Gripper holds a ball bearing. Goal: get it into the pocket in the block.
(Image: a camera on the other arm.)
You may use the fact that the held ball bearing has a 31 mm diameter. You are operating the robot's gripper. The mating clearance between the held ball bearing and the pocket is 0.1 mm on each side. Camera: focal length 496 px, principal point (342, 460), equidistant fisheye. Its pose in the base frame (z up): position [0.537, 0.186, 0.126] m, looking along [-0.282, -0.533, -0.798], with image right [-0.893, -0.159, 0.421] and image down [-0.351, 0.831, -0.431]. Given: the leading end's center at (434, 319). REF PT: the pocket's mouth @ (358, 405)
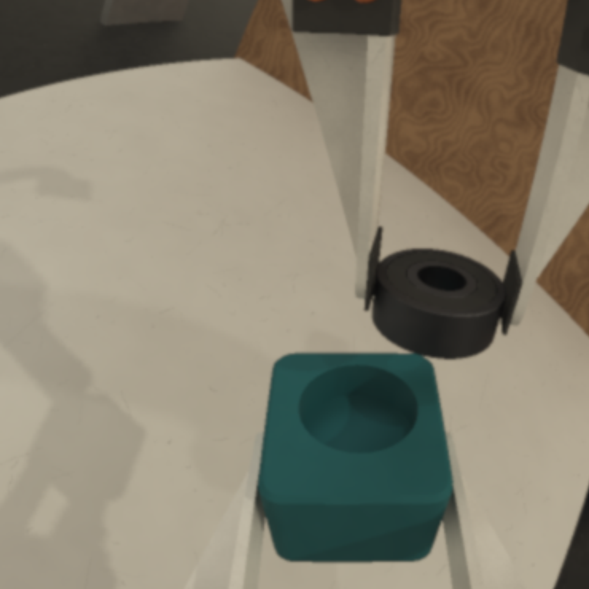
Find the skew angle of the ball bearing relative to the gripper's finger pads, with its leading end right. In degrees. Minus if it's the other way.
0

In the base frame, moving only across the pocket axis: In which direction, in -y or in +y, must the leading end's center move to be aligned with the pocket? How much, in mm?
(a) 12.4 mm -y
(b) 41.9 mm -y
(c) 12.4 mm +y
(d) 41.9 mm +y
c

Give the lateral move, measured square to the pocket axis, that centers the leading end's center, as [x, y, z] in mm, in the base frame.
[15.2, 12.4, -6.5]

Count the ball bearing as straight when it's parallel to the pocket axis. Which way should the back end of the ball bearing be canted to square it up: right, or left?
It should be canted left.

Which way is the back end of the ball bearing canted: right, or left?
It's canted right.

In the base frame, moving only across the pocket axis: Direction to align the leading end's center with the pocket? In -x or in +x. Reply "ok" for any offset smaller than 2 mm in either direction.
+x

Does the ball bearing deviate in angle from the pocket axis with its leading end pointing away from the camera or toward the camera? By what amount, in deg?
3° toward

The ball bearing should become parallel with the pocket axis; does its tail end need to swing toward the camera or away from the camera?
toward

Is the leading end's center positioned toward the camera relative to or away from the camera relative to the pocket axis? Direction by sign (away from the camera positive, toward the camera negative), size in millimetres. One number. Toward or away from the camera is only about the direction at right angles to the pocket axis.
+12.1

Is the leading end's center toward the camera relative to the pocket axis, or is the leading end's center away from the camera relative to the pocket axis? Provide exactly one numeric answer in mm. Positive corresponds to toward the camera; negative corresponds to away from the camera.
-12.1

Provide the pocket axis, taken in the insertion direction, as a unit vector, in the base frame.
[-0.44, 0.07, -0.90]
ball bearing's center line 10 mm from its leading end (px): (440, 285)
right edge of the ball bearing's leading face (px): (494, 329)
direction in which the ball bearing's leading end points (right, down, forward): [-0.04, 0.63, 0.78]
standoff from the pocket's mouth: 21.1 mm
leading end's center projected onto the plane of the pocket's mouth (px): (424, 380)
